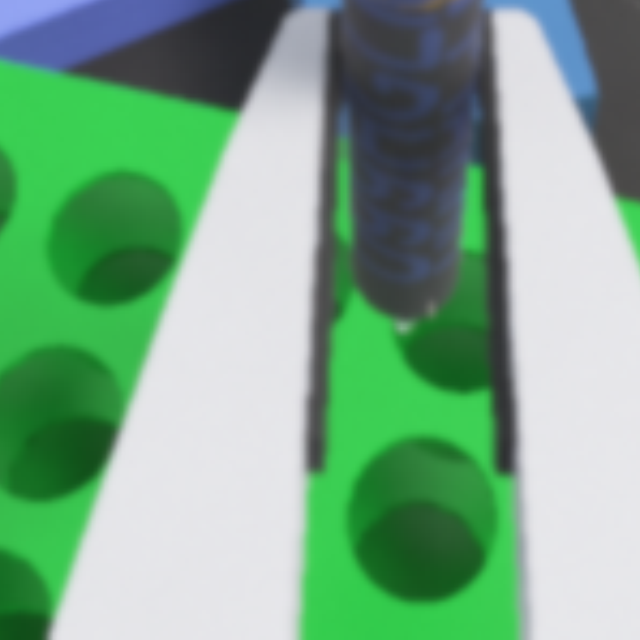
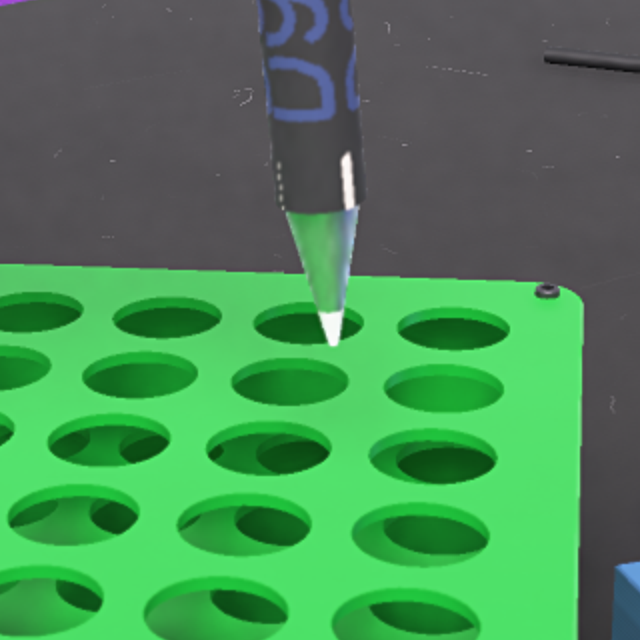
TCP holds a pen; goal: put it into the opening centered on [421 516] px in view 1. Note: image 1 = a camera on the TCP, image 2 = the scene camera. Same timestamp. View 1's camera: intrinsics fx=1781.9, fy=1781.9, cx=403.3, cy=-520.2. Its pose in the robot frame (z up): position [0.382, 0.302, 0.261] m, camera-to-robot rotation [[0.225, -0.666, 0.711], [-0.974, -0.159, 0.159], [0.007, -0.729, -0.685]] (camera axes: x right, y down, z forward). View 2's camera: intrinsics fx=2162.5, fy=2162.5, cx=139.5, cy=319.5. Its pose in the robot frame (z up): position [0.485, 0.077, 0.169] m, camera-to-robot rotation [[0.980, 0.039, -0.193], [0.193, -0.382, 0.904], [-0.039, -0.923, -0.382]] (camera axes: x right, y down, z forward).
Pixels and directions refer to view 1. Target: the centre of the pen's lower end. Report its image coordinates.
(403, 325)
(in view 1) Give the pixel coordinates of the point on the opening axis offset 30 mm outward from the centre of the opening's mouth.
(426, 416)
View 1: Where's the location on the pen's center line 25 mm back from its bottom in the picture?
(406, 241)
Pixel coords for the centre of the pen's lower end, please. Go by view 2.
(333, 343)
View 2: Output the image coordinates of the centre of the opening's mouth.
(244, 523)
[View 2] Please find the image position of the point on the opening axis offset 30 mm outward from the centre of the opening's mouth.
(239, 300)
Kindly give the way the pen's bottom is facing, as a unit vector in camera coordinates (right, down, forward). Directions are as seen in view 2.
[0.11, 0.92, 0.38]
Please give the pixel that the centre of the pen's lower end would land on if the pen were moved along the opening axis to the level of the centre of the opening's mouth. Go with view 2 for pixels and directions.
(334, 511)
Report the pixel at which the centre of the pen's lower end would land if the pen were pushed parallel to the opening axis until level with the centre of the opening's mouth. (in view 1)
(402, 405)
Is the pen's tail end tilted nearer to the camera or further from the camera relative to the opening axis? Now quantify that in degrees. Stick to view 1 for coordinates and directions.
4 degrees nearer
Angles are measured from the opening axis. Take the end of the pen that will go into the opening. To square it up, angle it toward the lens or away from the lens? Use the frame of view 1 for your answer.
Toward the lens
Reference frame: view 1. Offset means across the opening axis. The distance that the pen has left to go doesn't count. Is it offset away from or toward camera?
Away
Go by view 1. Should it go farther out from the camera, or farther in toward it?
Farther in toward the camera, 11.5 mm.
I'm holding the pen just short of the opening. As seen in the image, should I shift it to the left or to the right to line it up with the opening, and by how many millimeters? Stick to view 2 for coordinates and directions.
To the left, 11.3 mm
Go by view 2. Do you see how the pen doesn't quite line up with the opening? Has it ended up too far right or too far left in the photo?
It's ended up too far right.
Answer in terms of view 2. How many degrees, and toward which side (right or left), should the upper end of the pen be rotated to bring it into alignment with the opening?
4° to the right
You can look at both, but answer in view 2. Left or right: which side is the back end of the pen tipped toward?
Left
